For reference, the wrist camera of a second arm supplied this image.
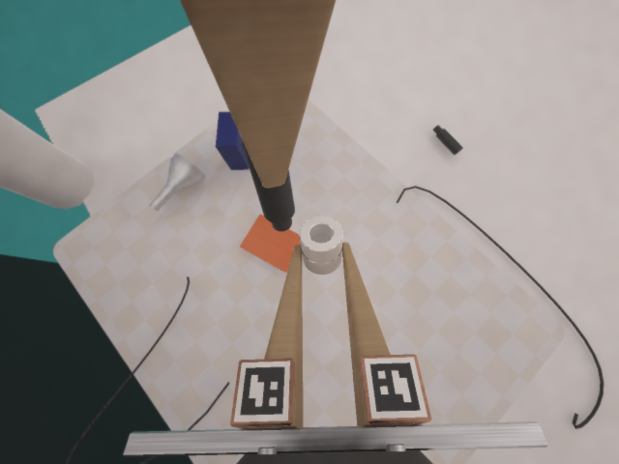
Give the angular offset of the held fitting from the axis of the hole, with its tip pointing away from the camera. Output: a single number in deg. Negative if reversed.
0
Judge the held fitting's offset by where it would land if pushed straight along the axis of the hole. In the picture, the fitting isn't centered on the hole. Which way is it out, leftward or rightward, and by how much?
Leftward, 17.0 mm
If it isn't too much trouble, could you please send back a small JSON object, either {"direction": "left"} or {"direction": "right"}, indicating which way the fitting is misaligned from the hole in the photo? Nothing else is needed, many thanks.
{"direction": "left"}
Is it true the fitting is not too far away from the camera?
No
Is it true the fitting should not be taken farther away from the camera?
Yes
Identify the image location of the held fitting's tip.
(282, 223)
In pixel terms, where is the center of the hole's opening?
(321, 232)
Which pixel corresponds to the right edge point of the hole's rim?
(332, 230)
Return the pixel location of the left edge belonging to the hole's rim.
(309, 234)
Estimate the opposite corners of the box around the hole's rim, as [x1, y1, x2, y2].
[309, 223, 332, 242]
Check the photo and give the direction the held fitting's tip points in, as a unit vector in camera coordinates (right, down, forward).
[0.05, 0.60, 0.80]
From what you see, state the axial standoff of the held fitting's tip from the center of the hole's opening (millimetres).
2.2
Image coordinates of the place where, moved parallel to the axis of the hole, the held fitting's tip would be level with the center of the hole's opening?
(282, 226)
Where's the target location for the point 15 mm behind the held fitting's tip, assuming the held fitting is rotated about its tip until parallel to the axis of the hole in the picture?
(277, 201)
